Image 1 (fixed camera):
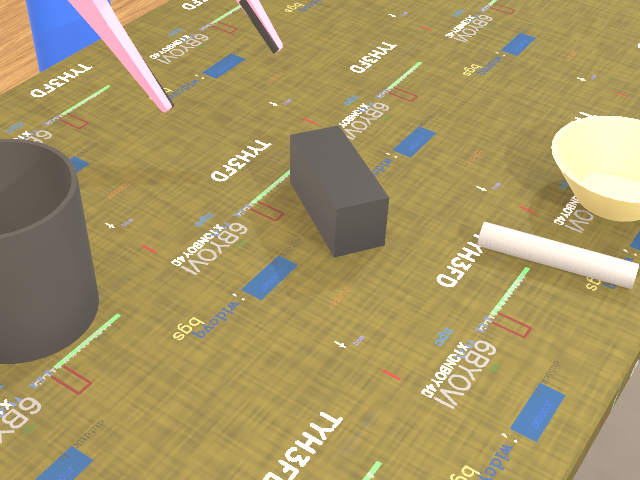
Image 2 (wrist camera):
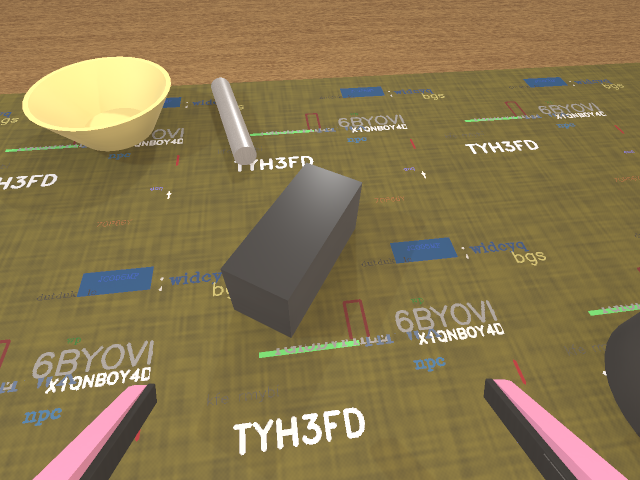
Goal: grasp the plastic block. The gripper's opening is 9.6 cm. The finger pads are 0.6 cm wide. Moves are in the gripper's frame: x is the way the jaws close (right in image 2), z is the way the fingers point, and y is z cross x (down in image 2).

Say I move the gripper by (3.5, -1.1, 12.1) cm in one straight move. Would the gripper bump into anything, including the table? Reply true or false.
true

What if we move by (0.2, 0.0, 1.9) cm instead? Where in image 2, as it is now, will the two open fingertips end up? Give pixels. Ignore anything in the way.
(186, 357) and (464, 354)

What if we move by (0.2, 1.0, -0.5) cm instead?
(159, 435) and (494, 428)

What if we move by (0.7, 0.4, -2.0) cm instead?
(154, 458) and (548, 449)
